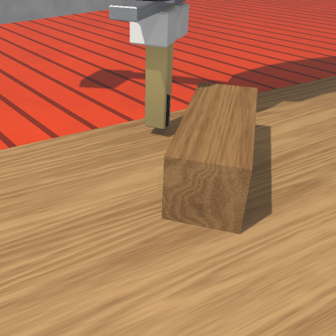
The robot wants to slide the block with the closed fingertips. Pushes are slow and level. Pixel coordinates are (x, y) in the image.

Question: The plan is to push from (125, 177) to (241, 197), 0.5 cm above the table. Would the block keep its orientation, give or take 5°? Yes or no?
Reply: No
